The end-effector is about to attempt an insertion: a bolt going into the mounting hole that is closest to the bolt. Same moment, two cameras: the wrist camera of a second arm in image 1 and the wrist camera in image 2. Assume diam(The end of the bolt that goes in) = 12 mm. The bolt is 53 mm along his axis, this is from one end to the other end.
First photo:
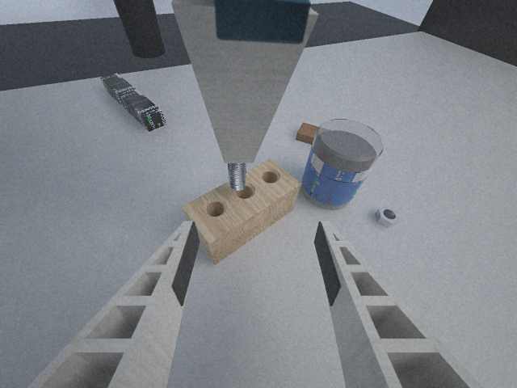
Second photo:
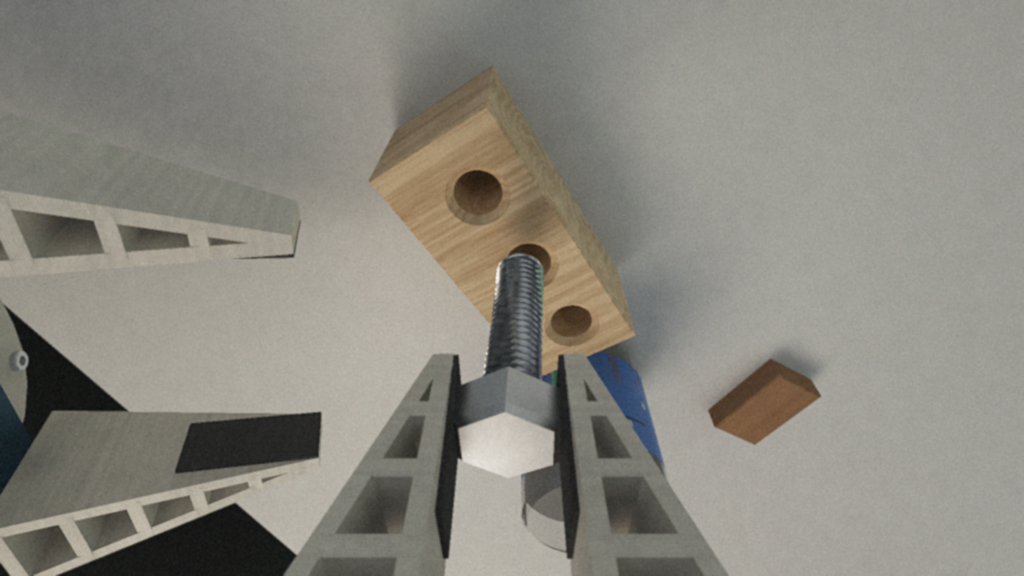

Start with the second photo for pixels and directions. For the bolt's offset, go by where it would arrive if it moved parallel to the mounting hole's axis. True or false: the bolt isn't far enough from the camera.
True
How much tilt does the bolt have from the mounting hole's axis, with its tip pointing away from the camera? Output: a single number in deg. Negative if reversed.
-1.4
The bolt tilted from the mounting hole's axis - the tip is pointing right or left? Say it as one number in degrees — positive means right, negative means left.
3.5
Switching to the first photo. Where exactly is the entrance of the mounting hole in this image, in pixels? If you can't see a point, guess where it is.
[244, 190]
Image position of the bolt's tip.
[237, 184]
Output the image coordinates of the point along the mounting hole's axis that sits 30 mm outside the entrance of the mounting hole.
[243, 160]
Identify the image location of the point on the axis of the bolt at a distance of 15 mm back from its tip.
[237, 170]
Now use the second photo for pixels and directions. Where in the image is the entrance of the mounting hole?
[528, 266]
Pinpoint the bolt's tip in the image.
[520, 271]
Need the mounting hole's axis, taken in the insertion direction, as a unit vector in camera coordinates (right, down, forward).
[0.00, -0.59, 0.81]
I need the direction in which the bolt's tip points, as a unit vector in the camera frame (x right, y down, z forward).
[0.06, -0.61, 0.79]
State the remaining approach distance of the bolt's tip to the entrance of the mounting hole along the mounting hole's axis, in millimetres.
9.7 mm
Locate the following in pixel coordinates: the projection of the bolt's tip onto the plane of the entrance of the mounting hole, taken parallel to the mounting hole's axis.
[520, 251]
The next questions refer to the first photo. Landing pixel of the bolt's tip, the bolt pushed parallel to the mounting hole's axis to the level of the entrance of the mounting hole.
[237, 193]
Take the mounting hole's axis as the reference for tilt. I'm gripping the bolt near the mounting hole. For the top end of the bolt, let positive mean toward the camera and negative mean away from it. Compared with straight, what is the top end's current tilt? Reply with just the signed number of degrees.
3.3
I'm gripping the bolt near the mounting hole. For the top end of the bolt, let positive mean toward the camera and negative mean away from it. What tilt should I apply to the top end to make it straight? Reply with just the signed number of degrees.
-3.3
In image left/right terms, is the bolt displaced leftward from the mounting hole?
Yes
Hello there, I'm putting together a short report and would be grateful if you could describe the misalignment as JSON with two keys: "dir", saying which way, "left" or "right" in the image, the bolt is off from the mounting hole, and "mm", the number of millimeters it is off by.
{"dir": "left", "mm": 4.9}
